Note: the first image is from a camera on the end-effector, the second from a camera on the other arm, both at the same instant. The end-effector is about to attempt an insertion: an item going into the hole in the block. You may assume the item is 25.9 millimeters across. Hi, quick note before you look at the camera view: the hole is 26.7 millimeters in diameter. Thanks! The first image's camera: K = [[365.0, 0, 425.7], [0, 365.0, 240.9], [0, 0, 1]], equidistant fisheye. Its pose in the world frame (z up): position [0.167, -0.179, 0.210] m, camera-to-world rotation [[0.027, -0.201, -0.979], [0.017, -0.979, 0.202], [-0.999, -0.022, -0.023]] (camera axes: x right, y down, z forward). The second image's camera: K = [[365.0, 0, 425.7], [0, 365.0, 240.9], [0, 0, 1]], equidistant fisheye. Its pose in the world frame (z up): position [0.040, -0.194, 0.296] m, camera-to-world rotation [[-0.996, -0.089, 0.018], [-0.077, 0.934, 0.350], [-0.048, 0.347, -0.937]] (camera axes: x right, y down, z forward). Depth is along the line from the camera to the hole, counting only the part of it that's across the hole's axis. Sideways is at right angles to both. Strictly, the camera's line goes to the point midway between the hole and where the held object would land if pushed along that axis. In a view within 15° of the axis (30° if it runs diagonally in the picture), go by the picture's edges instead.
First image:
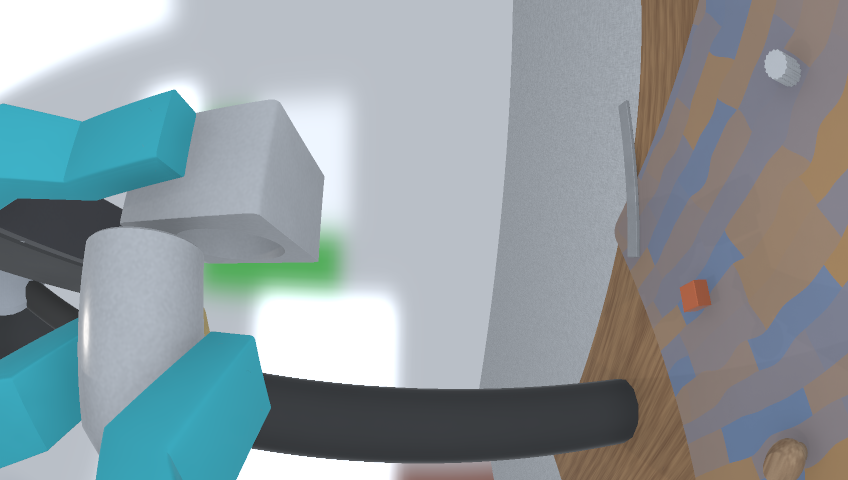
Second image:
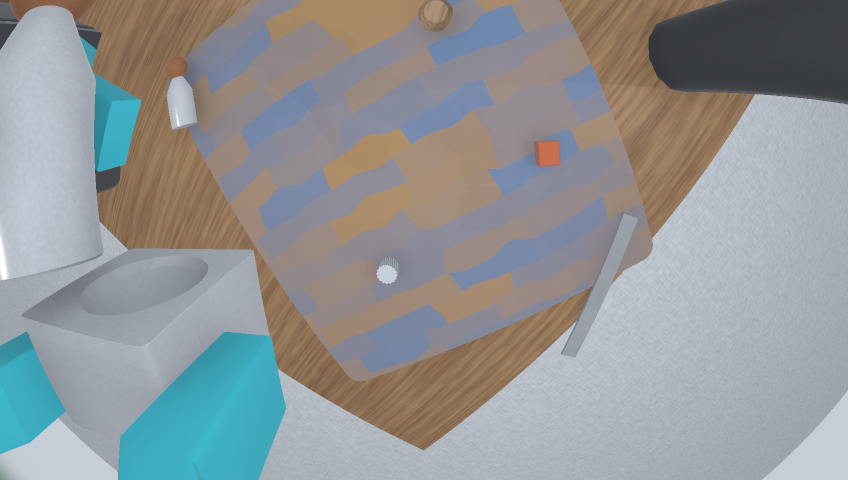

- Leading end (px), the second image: [46, 266]
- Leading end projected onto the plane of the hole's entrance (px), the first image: [149, 224]
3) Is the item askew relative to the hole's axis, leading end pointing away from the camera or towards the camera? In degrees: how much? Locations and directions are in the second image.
8° towards
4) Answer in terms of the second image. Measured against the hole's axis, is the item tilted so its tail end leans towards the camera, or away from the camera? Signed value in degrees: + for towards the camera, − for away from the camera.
-8
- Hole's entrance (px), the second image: [142, 280]
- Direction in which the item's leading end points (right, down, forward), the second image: [0.06, 0.98, 0.17]
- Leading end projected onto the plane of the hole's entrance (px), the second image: [54, 296]
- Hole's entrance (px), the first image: [229, 246]
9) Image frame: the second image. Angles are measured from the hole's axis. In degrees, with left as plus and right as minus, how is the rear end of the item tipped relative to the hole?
-5°
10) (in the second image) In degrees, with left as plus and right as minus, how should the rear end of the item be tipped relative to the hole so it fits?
+5°
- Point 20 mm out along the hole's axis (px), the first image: [223, 334]
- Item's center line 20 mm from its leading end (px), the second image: [34, 157]
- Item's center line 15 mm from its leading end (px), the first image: [141, 328]
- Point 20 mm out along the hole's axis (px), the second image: [121, 169]
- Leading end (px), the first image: [144, 252]
